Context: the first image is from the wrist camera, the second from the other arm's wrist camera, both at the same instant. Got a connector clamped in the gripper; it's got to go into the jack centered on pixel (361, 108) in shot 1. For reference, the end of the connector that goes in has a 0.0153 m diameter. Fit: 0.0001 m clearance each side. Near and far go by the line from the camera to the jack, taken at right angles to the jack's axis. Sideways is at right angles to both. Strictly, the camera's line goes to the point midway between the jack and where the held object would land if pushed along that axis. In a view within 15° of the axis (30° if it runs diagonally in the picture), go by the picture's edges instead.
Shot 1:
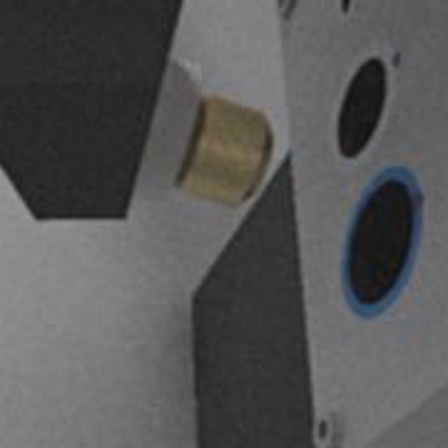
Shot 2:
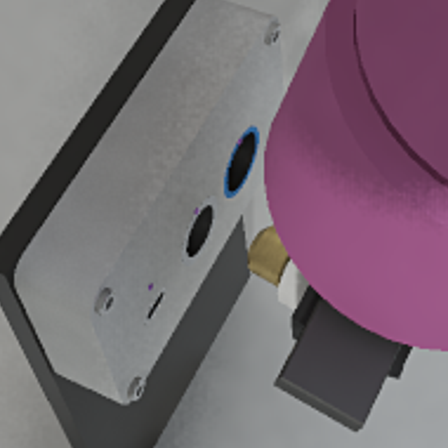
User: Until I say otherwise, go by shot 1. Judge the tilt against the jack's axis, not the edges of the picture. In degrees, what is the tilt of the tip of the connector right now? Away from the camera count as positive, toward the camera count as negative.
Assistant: -5.4°
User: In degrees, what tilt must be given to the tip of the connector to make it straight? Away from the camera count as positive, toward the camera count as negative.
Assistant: +5.4°
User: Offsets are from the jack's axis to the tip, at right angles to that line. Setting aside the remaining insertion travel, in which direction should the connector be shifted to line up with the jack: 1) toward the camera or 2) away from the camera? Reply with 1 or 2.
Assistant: 1
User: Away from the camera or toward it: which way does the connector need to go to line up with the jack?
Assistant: toward
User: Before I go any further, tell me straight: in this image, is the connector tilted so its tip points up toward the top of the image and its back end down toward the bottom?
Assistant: No
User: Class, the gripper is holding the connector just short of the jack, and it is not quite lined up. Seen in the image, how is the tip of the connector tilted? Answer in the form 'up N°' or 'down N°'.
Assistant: down 5.3°
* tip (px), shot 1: (259, 164)
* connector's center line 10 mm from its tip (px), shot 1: (200, 145)
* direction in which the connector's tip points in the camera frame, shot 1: [0.95, 0.24, 0.22]
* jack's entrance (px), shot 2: (200, 231)
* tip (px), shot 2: (257, 244)
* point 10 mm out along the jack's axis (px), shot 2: (231, 244)
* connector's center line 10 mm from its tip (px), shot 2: (287, 261)
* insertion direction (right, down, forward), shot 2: [-0.89, -0.34, 0.31]
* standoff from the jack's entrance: 14 mm
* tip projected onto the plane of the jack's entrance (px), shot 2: (215, 227)
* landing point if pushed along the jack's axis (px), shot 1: (337, 181)
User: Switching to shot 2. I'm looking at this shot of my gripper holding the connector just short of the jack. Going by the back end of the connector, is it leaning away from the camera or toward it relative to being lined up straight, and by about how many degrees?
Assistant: Toward the camera, 3.3°
